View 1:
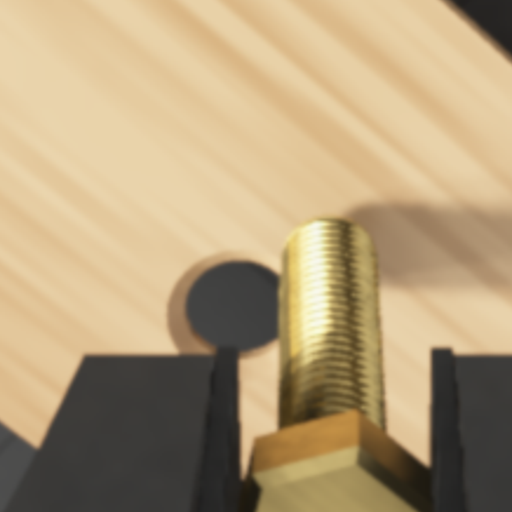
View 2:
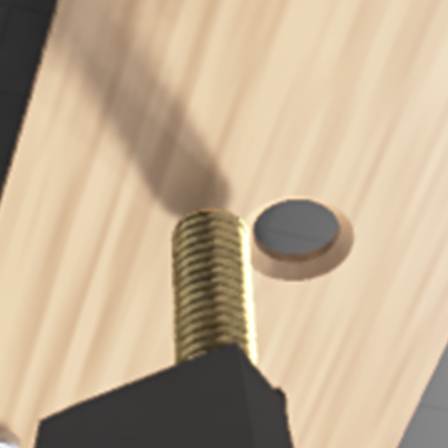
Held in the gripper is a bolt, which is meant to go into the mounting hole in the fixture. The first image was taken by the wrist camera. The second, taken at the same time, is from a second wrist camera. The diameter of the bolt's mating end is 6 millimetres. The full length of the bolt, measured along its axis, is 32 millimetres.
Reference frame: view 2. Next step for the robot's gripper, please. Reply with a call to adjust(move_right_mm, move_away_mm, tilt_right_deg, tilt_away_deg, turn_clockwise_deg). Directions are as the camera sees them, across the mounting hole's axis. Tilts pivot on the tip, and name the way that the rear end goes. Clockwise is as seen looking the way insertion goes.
adjust(6.8, 2.8, -2, -1, 0)
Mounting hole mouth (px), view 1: (240, 316)
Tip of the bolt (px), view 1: (329, 256)
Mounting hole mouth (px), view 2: (296, 239)
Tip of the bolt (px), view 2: (209, 233)
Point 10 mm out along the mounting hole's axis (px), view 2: (301, 333)
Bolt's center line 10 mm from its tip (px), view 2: (213, 331)
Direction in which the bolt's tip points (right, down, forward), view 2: [-0.11, -0.59, 0.80]
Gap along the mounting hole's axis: 2 mm
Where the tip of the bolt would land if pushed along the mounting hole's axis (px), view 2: (209, 217)
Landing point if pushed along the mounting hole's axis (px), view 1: (328, 244)

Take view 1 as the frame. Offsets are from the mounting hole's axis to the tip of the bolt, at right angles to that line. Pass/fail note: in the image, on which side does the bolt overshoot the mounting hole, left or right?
Right
